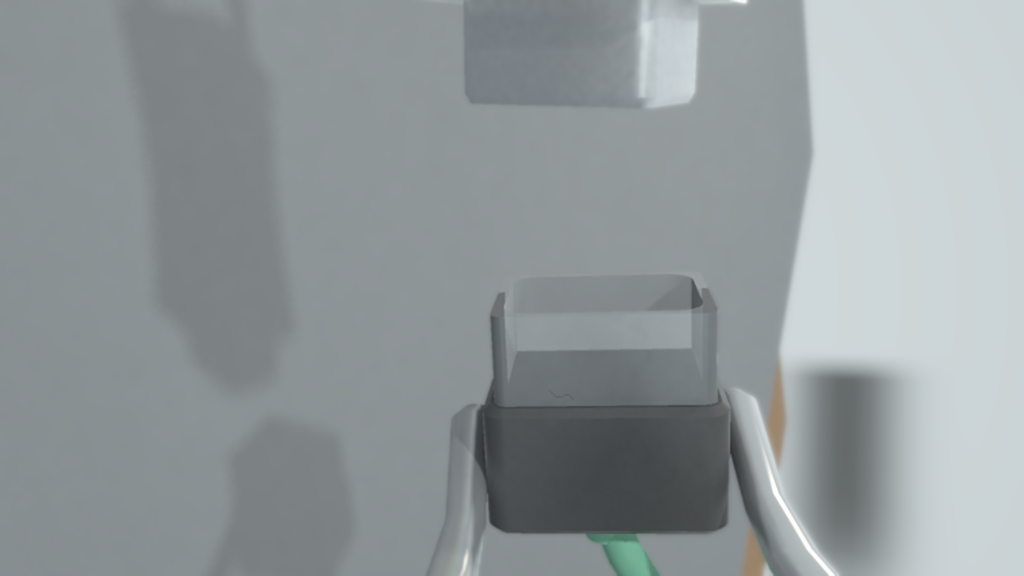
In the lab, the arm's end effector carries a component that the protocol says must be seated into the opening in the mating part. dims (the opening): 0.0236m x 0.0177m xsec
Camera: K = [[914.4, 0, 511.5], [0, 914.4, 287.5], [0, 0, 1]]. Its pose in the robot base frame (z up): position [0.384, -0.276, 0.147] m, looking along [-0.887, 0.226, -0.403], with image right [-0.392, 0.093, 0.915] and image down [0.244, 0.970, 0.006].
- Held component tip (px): (580, 102)
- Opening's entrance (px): (602, 292)
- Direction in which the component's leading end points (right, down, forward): [0.00, 0.97, 0.25]
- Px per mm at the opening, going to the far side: 2.0
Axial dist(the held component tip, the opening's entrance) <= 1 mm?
No
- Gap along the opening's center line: 24.1 mm
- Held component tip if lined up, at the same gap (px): (597, 95)
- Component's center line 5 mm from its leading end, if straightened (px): (579, 53)
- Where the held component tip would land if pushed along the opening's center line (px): (586, 325)
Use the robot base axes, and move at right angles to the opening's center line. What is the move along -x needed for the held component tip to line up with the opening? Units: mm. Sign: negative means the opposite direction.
+14.0
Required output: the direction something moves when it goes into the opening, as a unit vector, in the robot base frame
[0.00, 1.00, -0.05]
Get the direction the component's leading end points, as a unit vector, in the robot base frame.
[0.02, 1.00, -0.09]
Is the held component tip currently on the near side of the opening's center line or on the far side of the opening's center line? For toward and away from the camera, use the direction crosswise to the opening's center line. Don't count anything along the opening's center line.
Near side
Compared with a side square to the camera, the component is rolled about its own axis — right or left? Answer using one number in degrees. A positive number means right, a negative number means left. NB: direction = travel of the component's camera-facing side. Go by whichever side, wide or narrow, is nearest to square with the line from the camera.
-24
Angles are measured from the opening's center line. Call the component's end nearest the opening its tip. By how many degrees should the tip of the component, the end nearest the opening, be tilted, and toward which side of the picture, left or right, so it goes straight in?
3° to the right
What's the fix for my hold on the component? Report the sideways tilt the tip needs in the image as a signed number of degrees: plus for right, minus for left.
3°
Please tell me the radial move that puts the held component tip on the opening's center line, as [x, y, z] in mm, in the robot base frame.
[-14.0, -0.1, -2.7]
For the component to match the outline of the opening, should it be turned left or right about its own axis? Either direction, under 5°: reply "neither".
Right
